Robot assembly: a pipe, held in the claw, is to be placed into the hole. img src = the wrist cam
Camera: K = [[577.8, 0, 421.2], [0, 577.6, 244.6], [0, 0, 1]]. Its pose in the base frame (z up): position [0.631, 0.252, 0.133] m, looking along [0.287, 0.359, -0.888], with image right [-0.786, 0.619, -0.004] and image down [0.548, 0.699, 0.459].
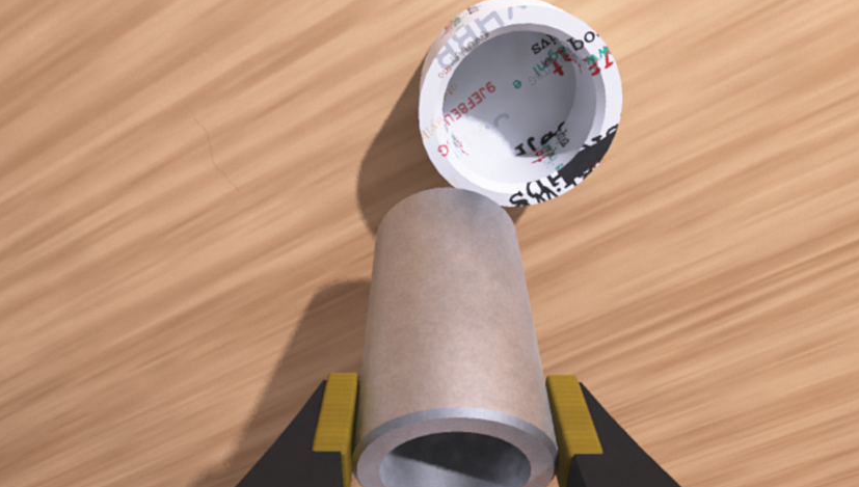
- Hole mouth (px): (519, 113)
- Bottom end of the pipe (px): (446, 246)
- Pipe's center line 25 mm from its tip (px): (448, 311)
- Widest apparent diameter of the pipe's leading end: 141 px
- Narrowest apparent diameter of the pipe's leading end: 109 px
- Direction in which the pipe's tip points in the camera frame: [0.01, -0.64, 0.77]
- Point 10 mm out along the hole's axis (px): (525, 124)
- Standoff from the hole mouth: 7.6 mm
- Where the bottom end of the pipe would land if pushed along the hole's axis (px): (445, 234)
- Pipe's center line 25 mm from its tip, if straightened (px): (449, 294)
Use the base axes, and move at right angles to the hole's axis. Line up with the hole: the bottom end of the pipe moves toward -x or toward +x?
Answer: -x
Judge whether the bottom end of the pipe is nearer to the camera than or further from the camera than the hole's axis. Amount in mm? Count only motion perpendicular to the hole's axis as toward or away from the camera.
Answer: 29.0 mm further
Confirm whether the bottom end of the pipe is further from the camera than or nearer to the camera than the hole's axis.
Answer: Further
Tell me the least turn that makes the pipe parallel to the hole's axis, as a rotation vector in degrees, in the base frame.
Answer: [10, -8, 0]
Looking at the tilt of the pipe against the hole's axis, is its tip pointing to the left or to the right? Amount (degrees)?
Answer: 3° right
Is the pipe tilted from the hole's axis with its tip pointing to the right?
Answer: Yes
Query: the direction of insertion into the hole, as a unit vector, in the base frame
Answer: [0.00, 0.00, -1.00]
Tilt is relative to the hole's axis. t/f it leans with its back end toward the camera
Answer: false
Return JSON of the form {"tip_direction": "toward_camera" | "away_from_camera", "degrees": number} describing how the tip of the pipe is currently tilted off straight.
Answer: {"tip_direction": "toward_camera", "degrees": 12}
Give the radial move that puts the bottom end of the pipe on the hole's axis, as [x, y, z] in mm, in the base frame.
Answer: [-36.7, -16.0, 0.0]
